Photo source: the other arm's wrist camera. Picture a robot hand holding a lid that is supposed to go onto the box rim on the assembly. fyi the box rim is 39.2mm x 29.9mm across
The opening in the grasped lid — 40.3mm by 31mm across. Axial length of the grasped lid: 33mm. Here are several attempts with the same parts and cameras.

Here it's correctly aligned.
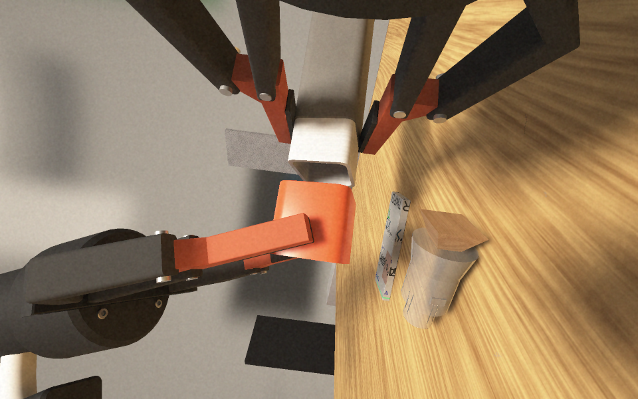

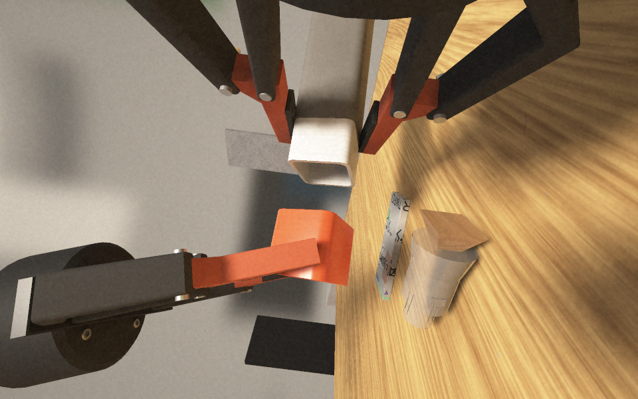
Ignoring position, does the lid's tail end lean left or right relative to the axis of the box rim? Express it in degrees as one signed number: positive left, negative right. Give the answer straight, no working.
1

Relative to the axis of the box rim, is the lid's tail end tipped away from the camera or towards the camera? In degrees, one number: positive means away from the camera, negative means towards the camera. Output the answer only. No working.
-5

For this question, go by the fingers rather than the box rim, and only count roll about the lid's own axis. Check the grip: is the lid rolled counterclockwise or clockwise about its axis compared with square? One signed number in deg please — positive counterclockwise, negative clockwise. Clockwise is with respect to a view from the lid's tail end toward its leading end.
23
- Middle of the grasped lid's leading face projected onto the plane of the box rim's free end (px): (323, 184)
